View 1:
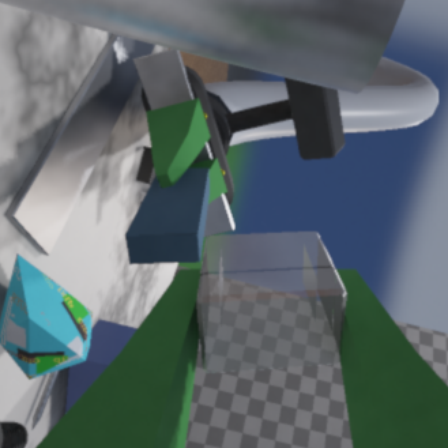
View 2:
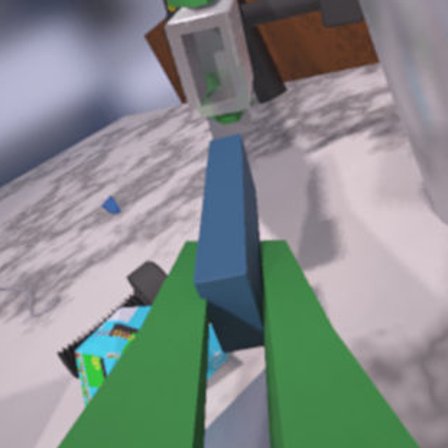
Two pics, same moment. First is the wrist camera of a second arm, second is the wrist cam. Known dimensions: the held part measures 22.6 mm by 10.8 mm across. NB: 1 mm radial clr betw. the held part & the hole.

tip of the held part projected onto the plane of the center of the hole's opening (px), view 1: [157, 265]
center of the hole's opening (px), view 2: [209, 68]
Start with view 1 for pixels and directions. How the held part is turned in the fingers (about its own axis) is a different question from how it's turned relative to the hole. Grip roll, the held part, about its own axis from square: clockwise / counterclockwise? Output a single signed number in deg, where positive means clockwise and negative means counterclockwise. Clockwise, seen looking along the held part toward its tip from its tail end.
-14
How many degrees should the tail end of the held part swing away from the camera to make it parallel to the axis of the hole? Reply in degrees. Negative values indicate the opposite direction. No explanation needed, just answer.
+4
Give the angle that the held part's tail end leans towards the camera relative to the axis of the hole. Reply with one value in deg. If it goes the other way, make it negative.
+4
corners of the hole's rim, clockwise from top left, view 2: [180, 35], [219, 26], [236, 99], [201, 107]
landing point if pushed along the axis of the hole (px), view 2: [235, 150]
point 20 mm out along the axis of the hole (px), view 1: [259, 237]
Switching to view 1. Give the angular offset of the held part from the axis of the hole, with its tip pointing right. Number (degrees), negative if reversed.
+1
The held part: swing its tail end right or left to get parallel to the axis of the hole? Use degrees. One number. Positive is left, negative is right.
-1
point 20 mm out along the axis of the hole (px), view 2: [202, 89]
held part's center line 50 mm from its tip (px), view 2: [233, 263]
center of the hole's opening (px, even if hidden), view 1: [263, 265]
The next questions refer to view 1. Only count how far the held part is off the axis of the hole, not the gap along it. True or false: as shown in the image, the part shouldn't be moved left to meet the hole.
True
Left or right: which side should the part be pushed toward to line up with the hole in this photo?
right
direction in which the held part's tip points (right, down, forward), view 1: [0.09, 0.45, -0.89]
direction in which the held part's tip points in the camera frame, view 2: [-0.02, -0.52, 0.85]
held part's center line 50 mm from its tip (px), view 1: [181, 192]
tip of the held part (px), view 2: [233, 165]
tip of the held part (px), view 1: [163, 249]
